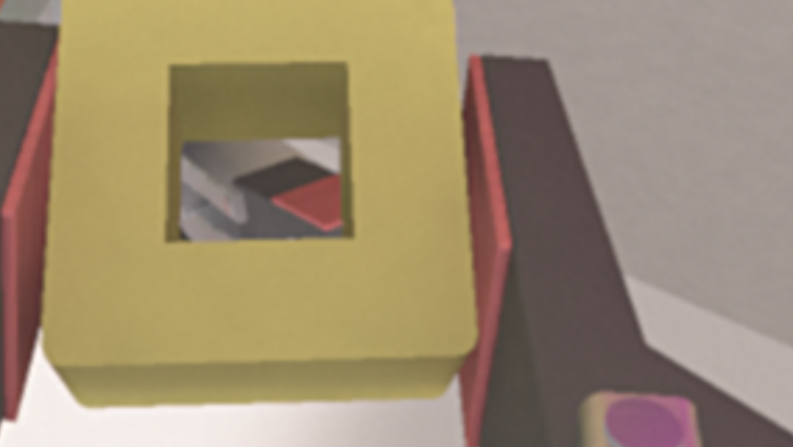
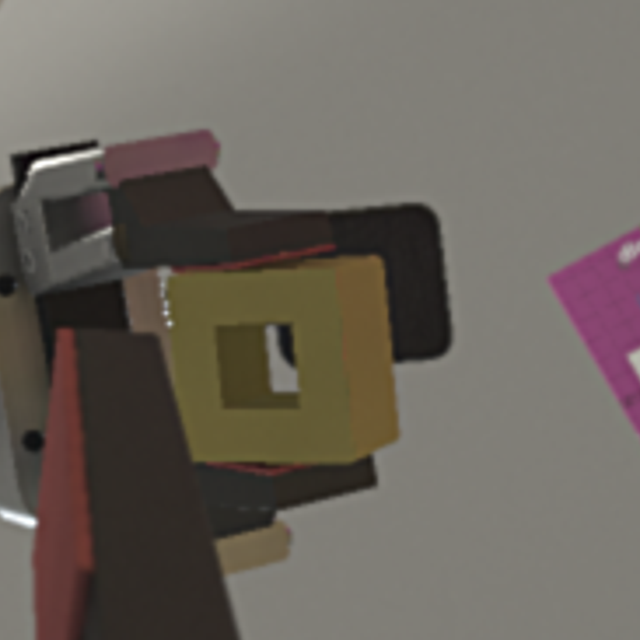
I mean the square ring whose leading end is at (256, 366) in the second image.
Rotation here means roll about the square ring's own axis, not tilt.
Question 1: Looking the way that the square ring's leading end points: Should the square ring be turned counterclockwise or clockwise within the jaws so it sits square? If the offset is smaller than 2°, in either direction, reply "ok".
clockwise
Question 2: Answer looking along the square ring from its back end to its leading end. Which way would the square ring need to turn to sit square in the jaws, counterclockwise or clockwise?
clockwise
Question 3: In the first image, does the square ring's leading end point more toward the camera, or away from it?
away
